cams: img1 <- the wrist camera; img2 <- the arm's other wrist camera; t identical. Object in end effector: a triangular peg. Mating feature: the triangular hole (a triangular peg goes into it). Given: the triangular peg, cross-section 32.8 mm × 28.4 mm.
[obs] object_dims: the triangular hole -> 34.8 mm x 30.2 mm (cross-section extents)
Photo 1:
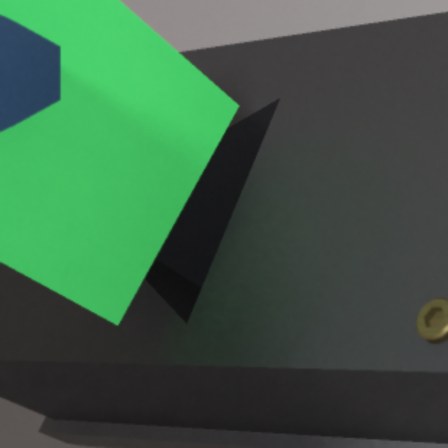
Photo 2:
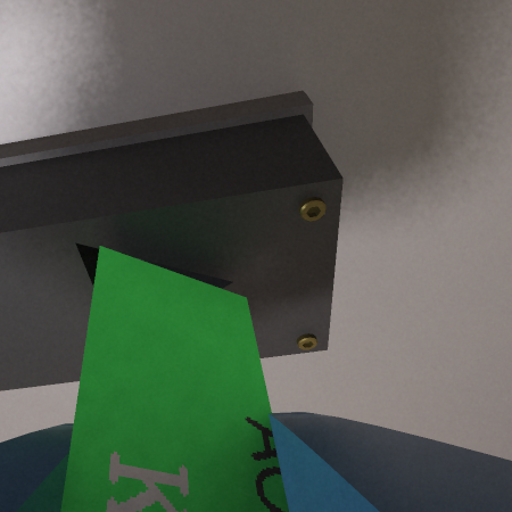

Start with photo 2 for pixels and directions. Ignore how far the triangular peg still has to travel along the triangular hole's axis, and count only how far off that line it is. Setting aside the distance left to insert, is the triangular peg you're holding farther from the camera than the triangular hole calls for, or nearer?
Nearer

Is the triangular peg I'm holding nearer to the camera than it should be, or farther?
It's nearer than it should be.

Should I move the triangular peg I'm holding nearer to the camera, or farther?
I should move it farther.

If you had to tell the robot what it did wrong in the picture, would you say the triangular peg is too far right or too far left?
I'd say it's too far right.

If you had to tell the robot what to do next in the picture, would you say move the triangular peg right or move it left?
I'd say move it left.

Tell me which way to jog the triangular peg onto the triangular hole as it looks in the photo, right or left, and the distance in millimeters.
Left, 3 millimeters

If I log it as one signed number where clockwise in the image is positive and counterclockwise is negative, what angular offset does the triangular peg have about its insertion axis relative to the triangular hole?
7°

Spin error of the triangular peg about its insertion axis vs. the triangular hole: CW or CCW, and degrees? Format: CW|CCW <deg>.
CW 7
